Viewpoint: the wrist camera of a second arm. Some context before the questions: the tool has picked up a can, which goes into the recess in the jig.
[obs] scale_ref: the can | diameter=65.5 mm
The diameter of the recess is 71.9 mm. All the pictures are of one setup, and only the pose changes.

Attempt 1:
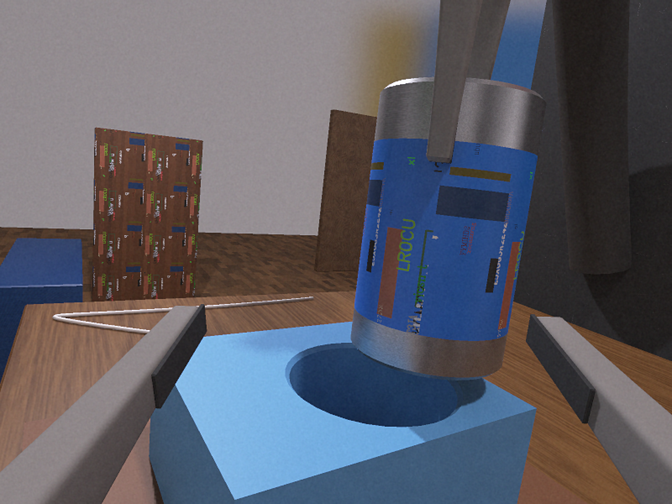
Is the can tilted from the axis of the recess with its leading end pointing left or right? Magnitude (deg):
0 degrees

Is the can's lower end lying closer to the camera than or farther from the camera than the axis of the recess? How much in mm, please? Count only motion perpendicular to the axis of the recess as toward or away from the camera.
10.2 mm farther

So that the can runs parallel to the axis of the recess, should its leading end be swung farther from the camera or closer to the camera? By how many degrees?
3 degrees farther

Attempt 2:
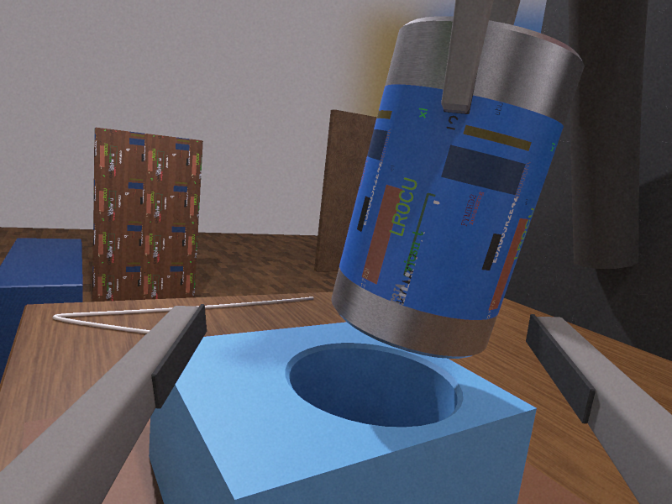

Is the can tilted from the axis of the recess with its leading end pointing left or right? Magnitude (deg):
8 degrees left

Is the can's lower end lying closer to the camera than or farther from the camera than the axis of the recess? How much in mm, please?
0.6 mm closer

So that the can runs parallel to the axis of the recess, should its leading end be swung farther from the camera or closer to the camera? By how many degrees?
2 degrees closer

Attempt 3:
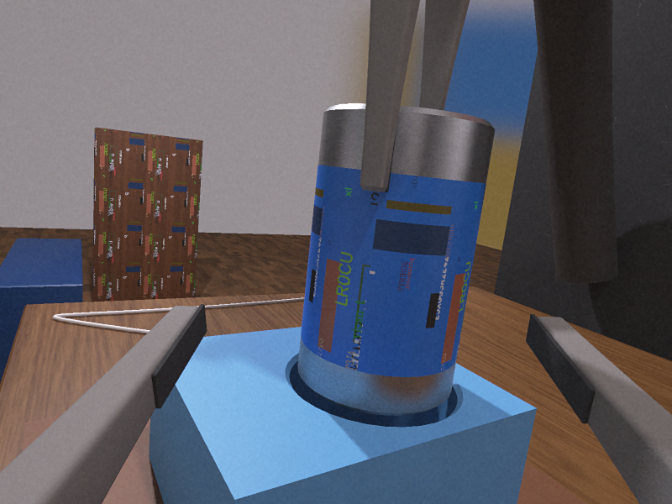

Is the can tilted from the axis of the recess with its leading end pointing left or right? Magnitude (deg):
0 degrees

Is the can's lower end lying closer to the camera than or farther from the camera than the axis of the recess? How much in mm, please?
0.0 mm

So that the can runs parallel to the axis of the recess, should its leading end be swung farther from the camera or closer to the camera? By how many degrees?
0 degrees

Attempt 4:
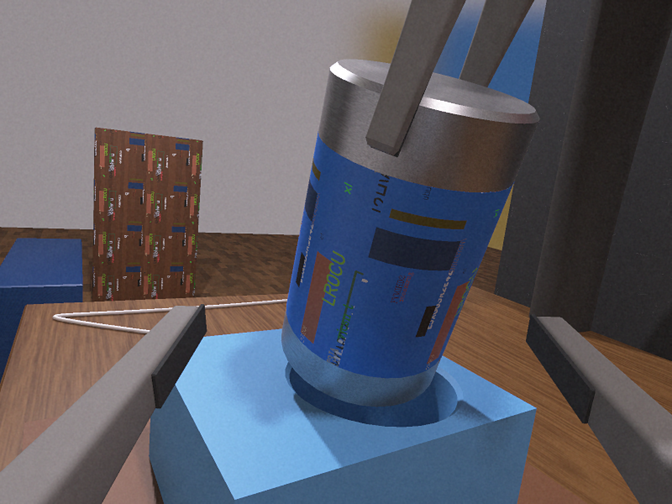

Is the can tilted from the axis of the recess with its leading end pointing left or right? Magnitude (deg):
8 degrees left

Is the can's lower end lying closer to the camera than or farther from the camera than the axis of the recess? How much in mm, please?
2.5 mm closer

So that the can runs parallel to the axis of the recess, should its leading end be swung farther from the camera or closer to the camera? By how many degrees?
18 degrees closer

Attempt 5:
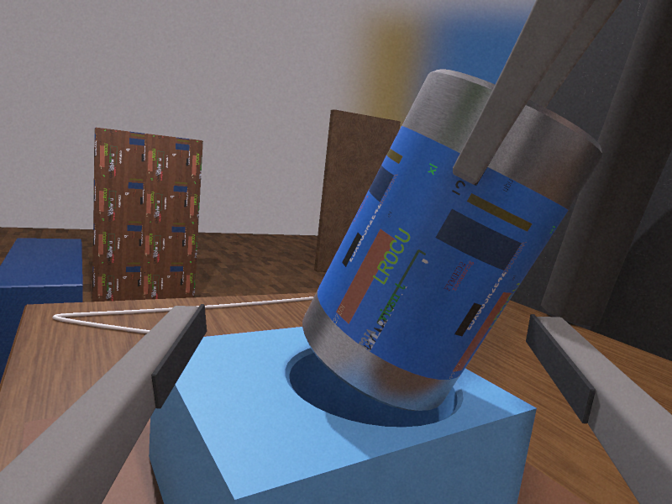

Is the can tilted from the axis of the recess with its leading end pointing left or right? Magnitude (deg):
20 degrees left

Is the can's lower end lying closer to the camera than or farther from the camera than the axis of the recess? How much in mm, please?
5.5 mm closer

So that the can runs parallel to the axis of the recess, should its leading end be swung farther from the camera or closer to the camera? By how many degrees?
4 degrees closer

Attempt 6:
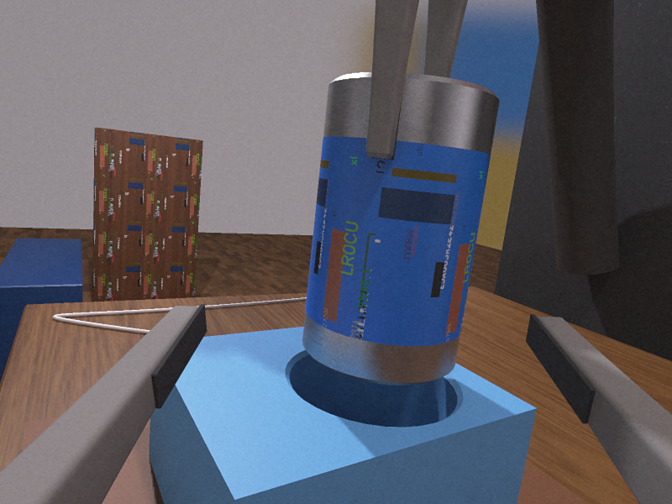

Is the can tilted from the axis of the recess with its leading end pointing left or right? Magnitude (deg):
0 degrees

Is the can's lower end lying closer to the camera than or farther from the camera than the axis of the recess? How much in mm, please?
2.8 mm farther

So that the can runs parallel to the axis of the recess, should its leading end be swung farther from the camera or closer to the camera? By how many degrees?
0 degrees

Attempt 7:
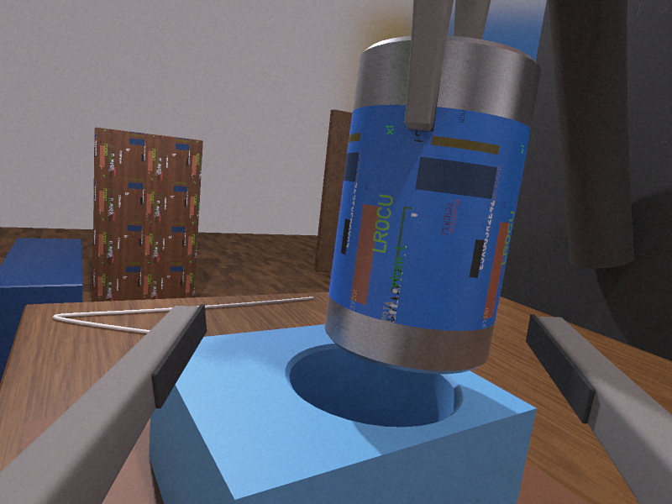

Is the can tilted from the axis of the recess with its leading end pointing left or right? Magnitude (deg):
1 degree left

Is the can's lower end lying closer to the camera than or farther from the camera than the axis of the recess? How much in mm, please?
6.5 mm closer

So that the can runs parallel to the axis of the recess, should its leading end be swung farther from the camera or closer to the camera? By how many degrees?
2 degrees farther

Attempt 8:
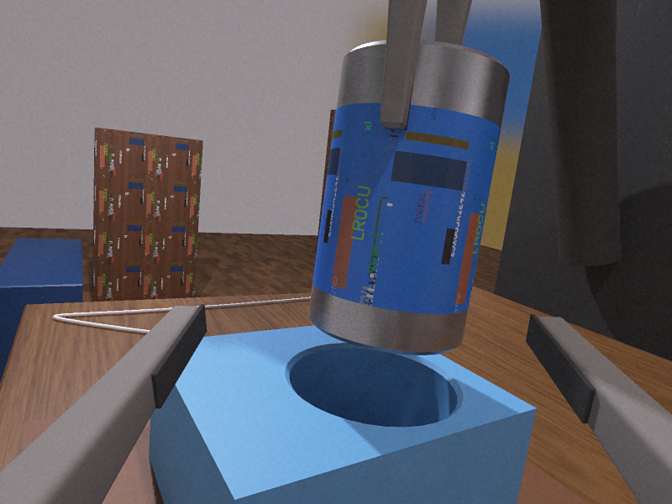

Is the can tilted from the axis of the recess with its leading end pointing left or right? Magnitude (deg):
1 degree left

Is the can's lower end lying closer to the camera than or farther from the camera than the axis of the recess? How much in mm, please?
3.0 mm farther

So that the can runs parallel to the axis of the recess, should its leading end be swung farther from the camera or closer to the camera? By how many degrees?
4 degrees farther
